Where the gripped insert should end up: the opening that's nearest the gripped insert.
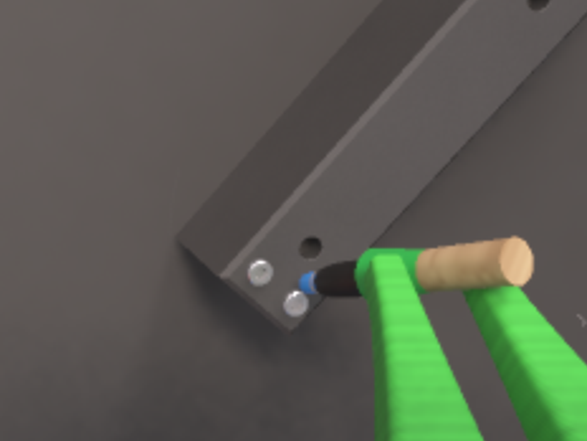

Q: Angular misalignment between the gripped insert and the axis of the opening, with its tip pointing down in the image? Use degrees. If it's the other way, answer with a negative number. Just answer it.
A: 20
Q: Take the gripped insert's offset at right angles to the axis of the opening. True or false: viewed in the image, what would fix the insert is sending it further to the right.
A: True
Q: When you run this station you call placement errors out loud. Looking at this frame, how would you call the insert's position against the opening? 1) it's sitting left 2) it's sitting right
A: 1
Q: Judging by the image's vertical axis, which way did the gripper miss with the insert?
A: Down
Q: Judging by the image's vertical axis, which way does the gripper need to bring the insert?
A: Up
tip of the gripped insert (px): (306, 284)
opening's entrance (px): (310, 248)
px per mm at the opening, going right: 5.2
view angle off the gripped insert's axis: 42°
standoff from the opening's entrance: 5.4 mm
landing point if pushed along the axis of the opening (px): (294, 275)
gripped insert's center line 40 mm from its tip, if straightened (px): (427, 371)
